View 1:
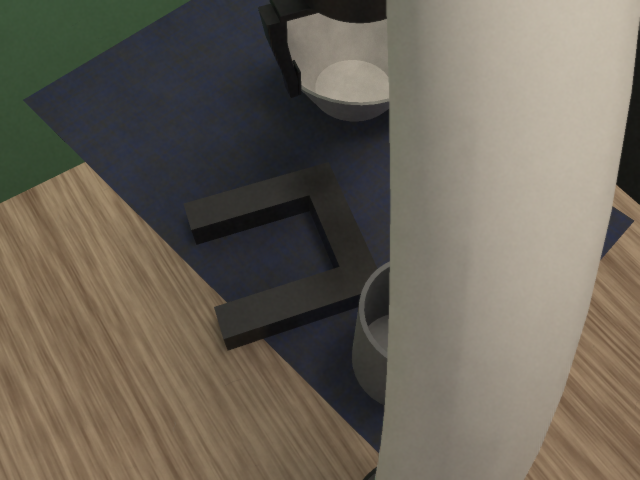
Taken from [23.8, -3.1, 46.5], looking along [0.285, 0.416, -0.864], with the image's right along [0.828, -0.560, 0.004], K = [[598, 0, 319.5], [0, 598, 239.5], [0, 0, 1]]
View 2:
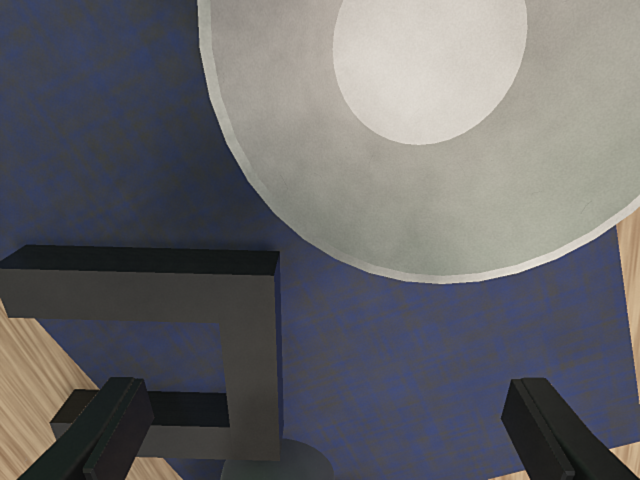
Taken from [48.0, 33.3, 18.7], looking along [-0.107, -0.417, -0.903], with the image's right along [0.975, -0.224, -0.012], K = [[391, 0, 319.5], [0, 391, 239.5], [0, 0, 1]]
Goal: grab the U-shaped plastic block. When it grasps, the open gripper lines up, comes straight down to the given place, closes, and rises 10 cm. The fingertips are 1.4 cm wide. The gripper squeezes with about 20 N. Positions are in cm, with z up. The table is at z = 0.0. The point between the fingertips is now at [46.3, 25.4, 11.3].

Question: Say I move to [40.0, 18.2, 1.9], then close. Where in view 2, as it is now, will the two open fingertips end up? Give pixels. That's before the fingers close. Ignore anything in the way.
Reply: [164, 374] and [325, 375]

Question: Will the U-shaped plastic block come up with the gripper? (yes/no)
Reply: yes
